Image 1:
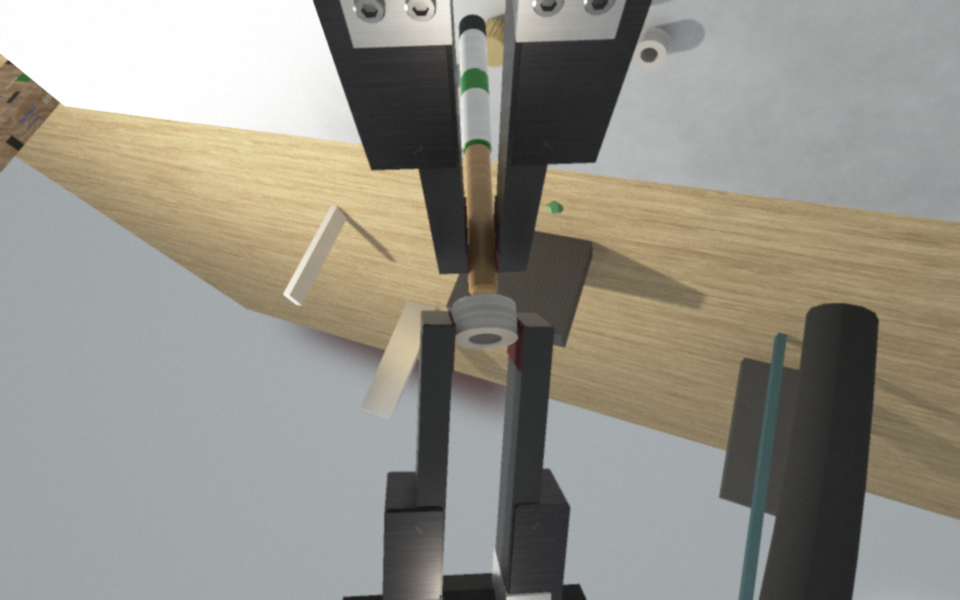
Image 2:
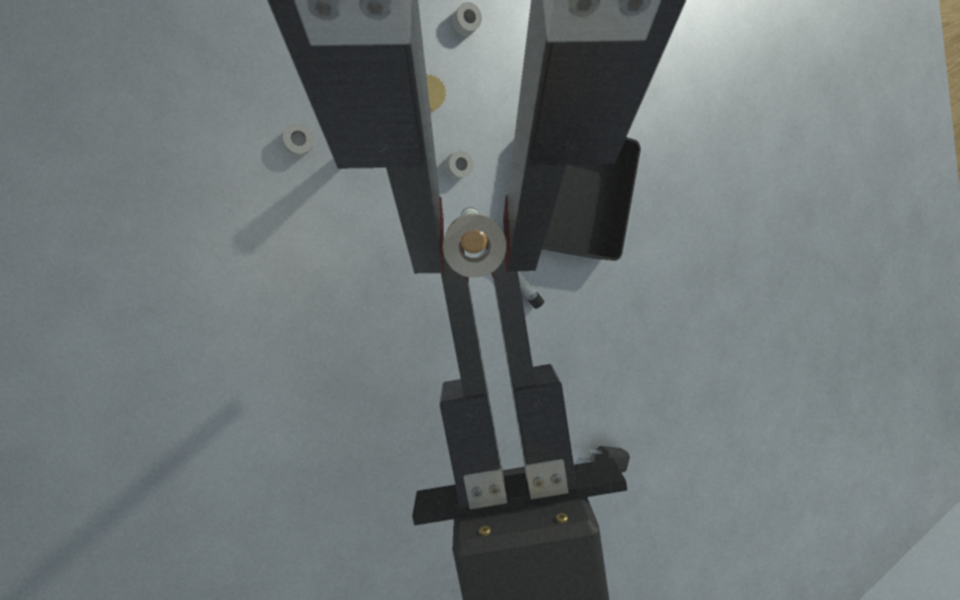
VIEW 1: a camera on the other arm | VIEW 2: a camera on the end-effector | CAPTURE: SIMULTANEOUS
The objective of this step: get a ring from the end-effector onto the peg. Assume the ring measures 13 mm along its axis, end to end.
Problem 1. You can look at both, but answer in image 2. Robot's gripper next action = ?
It's lined up and straight, so slide it straight on.
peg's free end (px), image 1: [483, 293]
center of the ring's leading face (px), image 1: [484, 306]
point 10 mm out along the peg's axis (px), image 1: [484, 319]
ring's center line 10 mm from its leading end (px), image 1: [485, 332]
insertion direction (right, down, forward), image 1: [-0.03, -0.92, 0.40]
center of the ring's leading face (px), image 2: [473, 242]
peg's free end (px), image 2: [473, 240]
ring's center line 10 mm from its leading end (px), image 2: [474, 245]
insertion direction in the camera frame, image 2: [-0.02, -0.23, 0.97]
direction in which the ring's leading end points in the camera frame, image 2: [-0.02, -0.23, 0.97]
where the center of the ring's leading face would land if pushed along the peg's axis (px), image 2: [473, 240]
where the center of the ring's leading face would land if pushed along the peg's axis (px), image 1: [483, 293]
